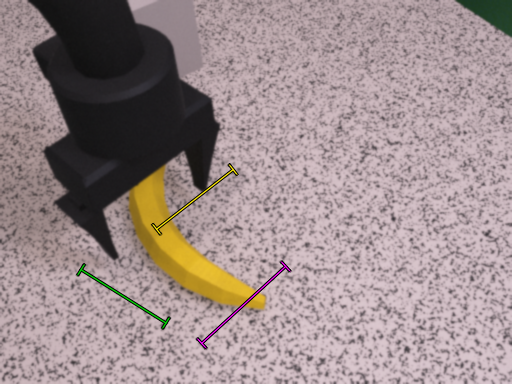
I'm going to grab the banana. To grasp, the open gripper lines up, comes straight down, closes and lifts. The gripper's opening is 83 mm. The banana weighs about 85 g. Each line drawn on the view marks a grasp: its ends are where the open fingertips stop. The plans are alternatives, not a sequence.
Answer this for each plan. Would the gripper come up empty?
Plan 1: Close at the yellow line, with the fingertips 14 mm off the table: Yes.
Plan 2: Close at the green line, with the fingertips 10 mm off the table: Yes.
